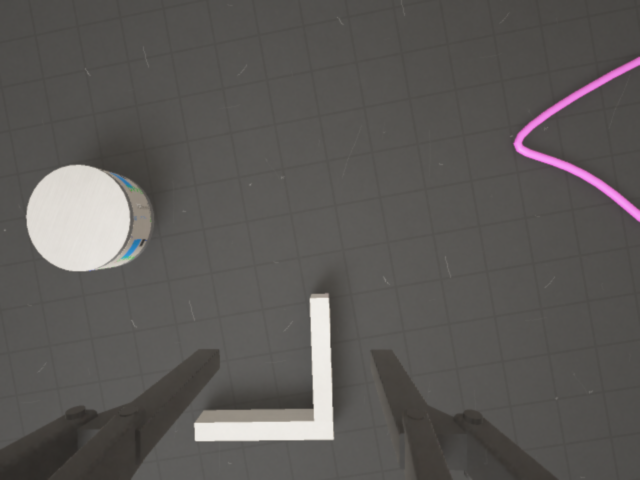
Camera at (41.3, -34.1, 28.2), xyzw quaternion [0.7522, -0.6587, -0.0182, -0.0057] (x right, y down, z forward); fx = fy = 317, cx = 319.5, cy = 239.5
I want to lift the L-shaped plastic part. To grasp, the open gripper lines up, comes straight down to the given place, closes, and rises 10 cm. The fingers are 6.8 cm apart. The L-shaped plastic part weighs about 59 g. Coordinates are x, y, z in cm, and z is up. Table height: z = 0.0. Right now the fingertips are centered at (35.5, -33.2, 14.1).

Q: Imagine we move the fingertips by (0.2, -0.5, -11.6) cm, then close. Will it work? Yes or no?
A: No
